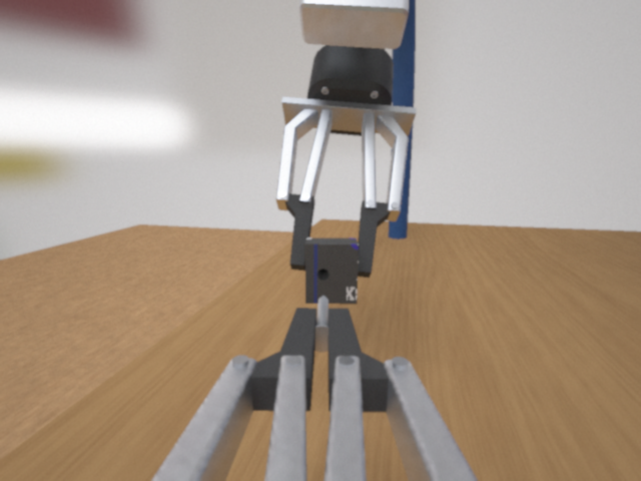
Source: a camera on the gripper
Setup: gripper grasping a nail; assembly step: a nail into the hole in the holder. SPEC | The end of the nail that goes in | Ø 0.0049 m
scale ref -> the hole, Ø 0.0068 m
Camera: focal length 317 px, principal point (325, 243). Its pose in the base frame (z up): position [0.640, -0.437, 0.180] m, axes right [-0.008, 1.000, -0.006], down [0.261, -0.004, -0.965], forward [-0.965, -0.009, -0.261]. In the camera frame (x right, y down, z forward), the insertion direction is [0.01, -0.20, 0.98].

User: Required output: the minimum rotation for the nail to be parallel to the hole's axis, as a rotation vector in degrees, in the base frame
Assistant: [0, 0, 0]

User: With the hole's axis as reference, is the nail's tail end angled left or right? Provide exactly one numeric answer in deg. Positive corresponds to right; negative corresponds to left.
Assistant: -0.1

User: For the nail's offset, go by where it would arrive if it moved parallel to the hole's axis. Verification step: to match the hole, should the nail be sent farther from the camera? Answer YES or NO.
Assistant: NO

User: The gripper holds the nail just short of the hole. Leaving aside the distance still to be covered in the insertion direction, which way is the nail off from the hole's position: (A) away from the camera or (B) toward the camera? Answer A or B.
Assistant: A

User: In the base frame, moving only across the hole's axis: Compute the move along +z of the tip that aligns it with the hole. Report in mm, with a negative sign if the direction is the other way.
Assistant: 7

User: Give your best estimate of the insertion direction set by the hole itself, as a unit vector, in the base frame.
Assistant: [-1.00, 0.00, -0.06]

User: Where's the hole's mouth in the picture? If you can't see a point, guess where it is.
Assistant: (323, 274)

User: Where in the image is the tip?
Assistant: (323, 296)

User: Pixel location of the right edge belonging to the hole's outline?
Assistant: (329, 274)

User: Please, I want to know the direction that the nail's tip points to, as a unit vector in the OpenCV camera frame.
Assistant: [0.01, -0.20, 0.98]

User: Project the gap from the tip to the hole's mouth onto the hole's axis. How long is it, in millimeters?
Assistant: 14 mm

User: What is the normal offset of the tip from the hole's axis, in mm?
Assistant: 7 mm

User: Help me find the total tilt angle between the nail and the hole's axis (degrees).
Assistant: 0.1°
